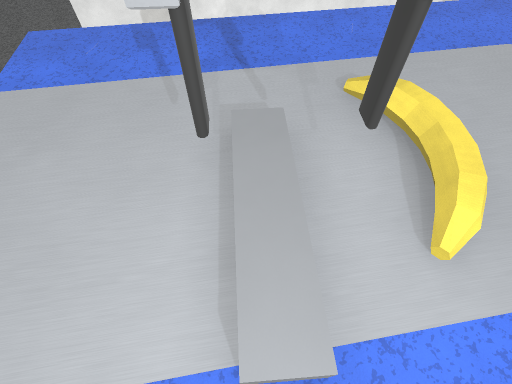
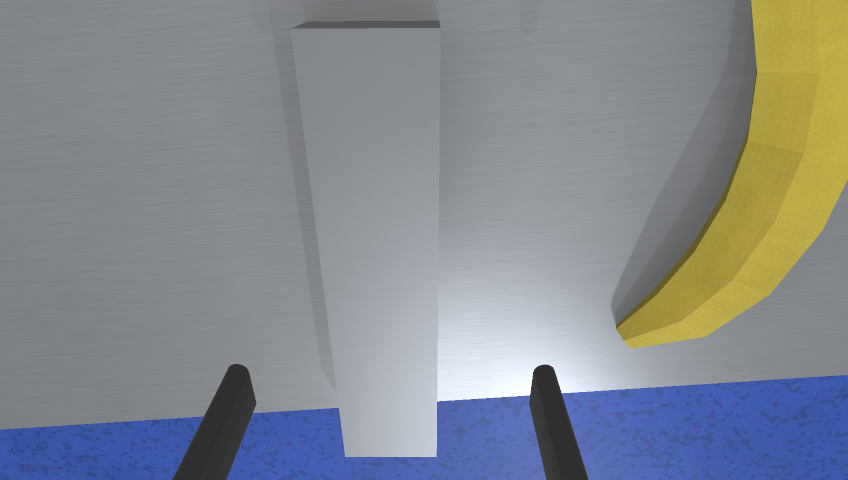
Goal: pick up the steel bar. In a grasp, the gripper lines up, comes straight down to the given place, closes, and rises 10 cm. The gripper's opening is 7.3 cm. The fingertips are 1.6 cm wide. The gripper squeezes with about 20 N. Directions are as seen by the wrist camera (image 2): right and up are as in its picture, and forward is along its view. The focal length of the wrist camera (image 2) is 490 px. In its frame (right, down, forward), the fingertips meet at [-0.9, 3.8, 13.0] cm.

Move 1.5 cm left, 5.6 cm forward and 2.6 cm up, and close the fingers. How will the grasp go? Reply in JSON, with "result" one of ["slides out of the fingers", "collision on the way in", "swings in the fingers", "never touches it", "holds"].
{"result": "holds"}

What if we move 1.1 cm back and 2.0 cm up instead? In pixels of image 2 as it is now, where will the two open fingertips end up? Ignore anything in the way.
[239, 315] and [539, 315]

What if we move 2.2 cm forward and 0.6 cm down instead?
[278, 383] and [514, 384]
